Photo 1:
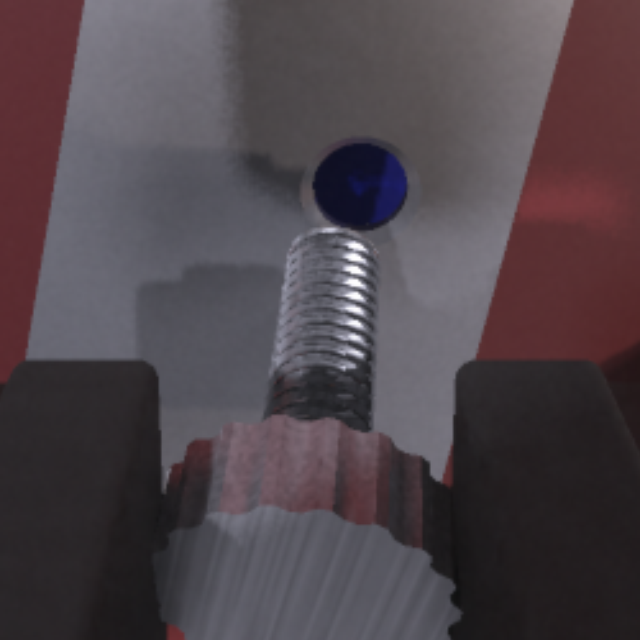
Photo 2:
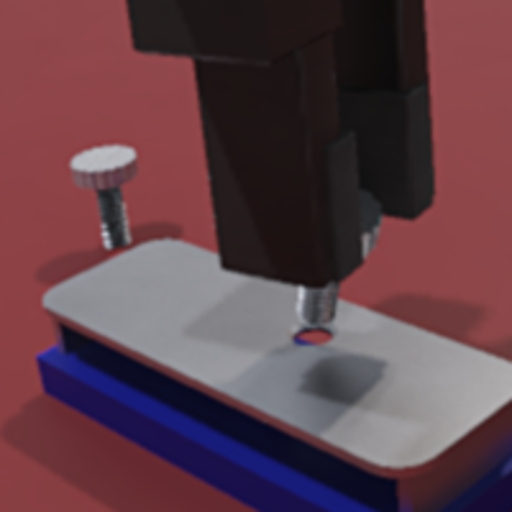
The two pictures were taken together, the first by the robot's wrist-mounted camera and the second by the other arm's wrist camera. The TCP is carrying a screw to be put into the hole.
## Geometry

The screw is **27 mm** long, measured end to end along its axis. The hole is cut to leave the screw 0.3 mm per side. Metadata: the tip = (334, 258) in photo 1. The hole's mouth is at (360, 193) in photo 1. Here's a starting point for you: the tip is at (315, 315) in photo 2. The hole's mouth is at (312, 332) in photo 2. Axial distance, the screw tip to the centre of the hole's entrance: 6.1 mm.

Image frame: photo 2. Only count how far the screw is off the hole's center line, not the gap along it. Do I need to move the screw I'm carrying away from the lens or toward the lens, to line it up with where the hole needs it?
I need to move it away from the lens.

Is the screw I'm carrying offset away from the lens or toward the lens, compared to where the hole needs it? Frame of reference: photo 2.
It's offset toward the lens.
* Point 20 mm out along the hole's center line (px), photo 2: (303, 246)

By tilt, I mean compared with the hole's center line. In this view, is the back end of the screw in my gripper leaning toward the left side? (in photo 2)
No

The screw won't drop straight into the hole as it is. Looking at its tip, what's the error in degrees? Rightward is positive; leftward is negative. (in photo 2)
-11°
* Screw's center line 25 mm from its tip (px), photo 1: (304, 559)
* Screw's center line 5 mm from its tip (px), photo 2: (318, 297)
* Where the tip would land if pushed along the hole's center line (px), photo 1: (332, 223)

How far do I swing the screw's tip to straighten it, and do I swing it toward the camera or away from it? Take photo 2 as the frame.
14°, toward the camera

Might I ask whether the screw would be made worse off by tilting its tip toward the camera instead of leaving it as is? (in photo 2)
No
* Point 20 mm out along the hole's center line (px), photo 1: (375, 321)
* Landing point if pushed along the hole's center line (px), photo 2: (318, 341)
